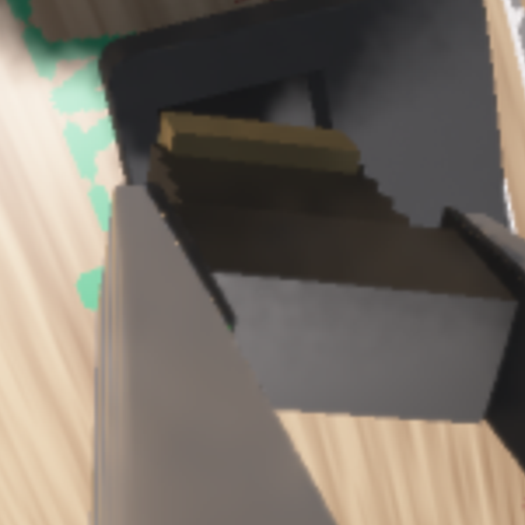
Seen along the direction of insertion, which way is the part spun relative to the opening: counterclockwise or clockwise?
It's spun clockwise.

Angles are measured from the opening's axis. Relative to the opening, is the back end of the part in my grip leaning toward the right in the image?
No

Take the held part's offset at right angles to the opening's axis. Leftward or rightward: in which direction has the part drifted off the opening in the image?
Leftward

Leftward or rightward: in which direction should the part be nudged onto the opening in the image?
Rightward
